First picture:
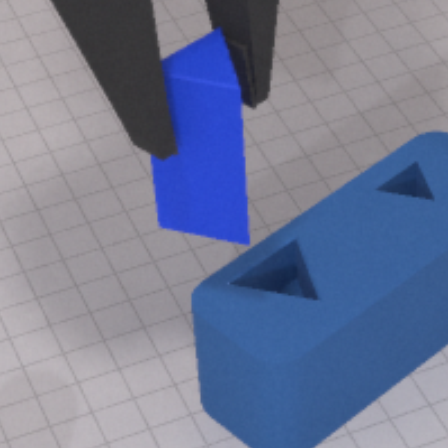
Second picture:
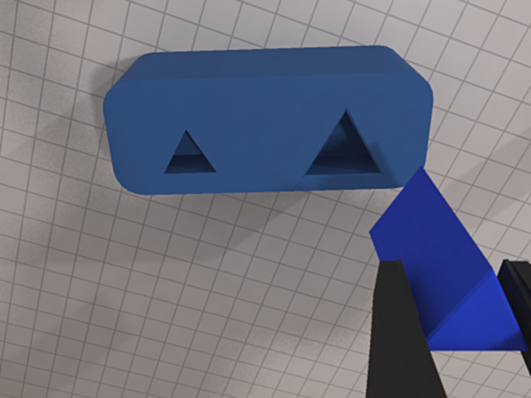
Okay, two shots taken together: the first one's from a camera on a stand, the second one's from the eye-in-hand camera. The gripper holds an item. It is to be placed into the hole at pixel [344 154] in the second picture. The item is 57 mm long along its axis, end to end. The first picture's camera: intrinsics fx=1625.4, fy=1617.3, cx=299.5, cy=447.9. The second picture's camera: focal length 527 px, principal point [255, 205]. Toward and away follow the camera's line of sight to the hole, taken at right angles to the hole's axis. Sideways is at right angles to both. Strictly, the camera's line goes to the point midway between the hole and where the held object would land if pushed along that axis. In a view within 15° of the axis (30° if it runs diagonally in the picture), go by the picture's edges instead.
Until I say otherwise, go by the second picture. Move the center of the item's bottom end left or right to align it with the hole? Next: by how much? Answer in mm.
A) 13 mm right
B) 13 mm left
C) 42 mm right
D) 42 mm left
B

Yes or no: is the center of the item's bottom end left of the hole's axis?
no

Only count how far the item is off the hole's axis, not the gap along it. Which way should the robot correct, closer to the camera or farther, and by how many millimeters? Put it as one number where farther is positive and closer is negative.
-15 mm

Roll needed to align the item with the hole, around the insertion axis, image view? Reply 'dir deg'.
ccw 2

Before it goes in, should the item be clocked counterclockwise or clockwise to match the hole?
counterclockwise
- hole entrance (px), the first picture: [281, 272]
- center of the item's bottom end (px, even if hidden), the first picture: [213, 220]
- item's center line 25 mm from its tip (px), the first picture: [208, 153]
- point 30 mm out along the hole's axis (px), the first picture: [278, 198]
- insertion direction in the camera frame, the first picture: [0.02, 0.64, 0.77]
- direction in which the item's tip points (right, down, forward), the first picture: [0.02, 0.63, 0.77]
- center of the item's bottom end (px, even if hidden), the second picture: [413, 209]
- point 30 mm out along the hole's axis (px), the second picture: [357, 190]
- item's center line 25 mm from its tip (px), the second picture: [436, 251]
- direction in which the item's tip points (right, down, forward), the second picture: [0.00, -0.47, 0.88]
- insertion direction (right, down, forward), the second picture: [0.00, -0.47, 0.88]
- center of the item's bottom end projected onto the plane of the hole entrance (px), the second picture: [393, 172]
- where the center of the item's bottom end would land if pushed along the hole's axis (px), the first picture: [219, 290]
